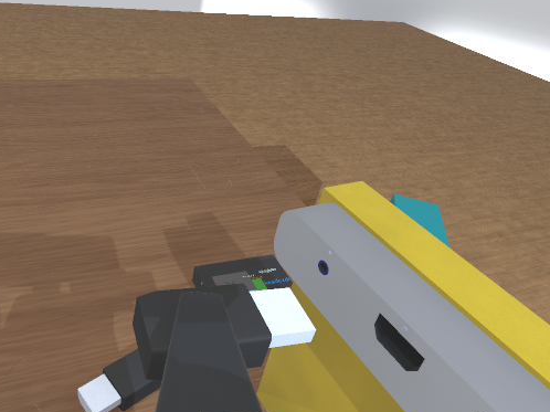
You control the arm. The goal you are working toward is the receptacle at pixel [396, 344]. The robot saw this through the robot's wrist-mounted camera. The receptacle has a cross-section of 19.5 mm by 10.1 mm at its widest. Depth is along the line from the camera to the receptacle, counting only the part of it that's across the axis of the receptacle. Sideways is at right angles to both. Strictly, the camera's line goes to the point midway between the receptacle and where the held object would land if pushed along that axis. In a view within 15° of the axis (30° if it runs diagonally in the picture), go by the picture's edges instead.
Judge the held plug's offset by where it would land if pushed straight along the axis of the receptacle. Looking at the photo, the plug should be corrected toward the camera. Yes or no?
Yes

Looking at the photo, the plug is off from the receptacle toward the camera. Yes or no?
No

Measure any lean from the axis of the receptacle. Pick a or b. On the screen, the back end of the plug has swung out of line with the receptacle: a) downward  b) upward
b

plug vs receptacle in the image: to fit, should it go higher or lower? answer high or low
low
